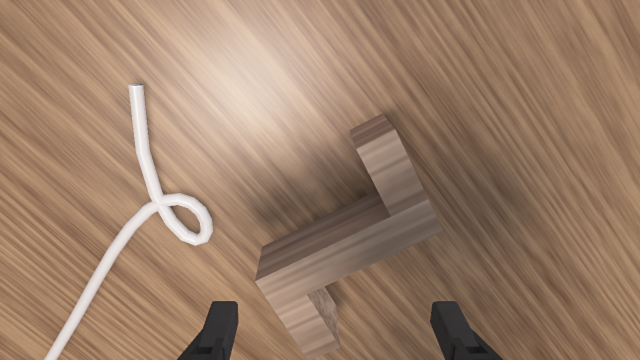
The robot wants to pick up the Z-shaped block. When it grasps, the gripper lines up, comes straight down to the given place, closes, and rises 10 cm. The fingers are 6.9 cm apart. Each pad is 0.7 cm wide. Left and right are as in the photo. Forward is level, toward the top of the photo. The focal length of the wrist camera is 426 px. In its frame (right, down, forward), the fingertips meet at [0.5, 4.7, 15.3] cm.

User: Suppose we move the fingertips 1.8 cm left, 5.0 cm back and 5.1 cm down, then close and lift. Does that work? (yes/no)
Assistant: no

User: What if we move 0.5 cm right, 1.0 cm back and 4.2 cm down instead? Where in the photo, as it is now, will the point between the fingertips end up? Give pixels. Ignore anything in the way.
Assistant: [341, 272]

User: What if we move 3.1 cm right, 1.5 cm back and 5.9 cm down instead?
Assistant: [389, 261]

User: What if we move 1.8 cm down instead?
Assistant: [332, 284]

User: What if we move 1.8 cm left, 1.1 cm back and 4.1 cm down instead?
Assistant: [290, 277]

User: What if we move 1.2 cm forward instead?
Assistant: [335, 282]

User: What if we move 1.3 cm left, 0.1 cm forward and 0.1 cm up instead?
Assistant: [298, 312]

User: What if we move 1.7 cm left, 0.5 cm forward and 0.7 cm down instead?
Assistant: [287, 289]

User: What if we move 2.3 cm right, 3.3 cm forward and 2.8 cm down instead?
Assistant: [390, 196]
